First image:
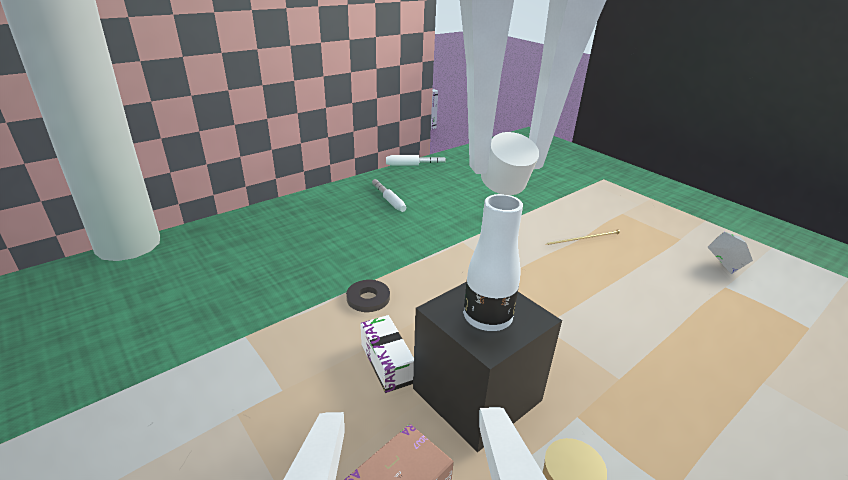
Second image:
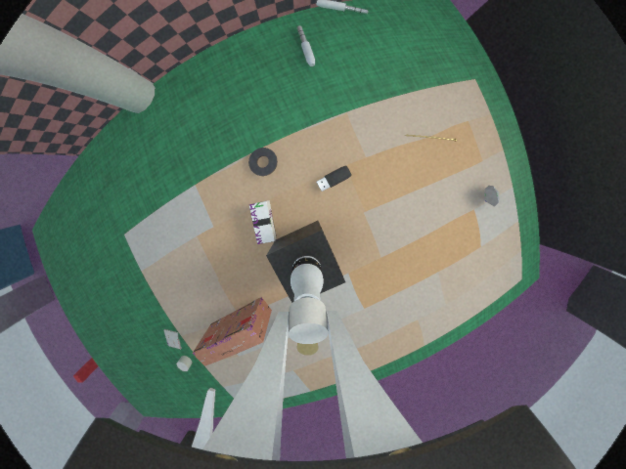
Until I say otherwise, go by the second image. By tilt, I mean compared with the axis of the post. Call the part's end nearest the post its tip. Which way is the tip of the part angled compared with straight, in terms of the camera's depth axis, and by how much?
Toward the camera, 21°
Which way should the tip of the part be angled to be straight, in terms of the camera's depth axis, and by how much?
Away from the camera, 21°
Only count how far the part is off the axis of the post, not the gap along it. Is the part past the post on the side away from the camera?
No
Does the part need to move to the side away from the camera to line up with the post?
Yes
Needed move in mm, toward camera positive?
-3.5 mm
